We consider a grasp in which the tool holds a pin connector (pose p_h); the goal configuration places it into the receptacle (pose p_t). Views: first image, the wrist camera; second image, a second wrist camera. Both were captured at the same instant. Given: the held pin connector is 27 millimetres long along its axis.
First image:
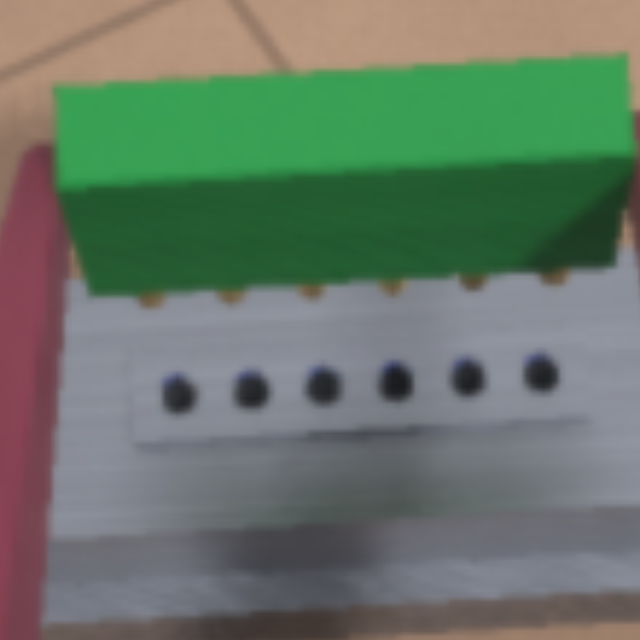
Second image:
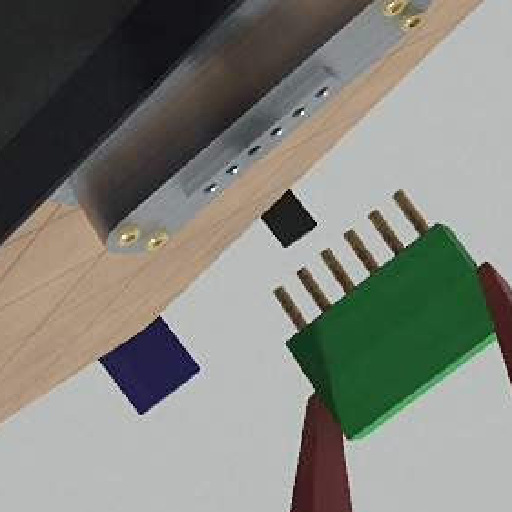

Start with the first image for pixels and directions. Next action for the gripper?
It's lined up and straight, so guide it straight in.
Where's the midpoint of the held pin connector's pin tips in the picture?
(352, 282)
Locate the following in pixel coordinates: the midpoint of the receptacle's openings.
(360, 383)
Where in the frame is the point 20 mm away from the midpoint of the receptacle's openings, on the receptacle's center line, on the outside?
(353, 291)
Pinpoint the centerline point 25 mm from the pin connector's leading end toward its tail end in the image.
(344, 134)
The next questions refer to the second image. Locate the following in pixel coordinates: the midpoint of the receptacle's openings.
(265, 141)
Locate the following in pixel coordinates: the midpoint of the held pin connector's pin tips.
(336, 242)
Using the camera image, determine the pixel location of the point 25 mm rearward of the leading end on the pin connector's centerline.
(425, 370)
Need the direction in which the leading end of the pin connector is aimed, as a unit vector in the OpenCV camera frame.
[-0.54, -0.78, 0.33]
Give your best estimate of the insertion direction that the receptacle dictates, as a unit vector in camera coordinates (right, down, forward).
[-0.54, -0.77, 0.33]
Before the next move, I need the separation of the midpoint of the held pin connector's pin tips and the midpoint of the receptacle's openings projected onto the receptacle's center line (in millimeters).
21 mm
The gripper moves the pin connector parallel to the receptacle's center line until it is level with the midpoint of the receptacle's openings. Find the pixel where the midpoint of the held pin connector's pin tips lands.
(265, 141)
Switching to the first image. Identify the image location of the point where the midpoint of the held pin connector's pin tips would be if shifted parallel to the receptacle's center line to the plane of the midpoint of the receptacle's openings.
(360, 383)
